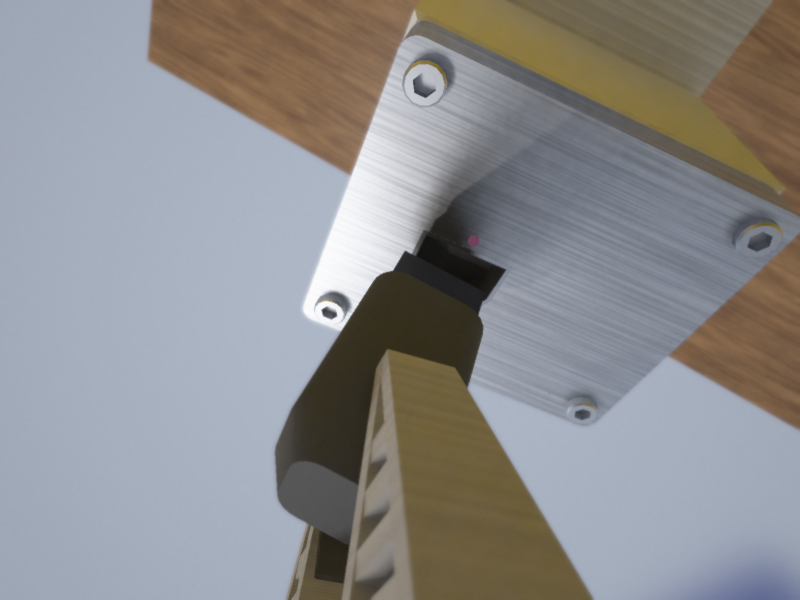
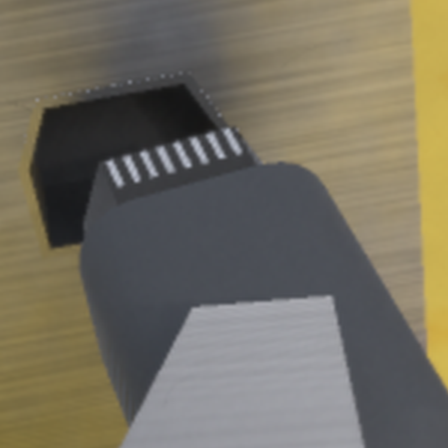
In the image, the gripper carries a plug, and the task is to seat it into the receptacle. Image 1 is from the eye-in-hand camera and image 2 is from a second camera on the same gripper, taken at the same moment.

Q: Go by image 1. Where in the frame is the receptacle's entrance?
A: (451, 278)
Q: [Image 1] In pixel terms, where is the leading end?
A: (430, 296)
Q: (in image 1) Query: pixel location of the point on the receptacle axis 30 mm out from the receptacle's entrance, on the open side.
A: (436, 395)
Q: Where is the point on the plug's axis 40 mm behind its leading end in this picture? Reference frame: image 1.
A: (349, 475)
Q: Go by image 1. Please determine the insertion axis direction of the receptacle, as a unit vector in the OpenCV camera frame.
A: [0.15, -0.61, 0.78]
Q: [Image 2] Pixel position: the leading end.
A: (179, 210)
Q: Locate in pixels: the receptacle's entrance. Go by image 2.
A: (129, 166)
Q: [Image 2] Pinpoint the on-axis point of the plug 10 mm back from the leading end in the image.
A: (214, 282)
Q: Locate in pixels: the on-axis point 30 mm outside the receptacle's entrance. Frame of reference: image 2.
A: (169, 403)
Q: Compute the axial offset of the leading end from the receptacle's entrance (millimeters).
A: 7.6 mm
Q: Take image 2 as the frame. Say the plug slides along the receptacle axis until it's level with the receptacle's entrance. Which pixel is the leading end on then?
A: (168, 157)
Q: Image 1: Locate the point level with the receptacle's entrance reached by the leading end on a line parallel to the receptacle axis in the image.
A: (434, 272)
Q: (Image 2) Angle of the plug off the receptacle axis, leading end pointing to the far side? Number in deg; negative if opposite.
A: 0
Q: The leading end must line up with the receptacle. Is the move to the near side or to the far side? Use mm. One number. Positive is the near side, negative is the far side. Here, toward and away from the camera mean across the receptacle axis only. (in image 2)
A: -0.3
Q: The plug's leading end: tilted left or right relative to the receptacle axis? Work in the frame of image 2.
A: left
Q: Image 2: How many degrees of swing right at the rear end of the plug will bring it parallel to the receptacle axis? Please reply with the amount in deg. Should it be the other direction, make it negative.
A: -9
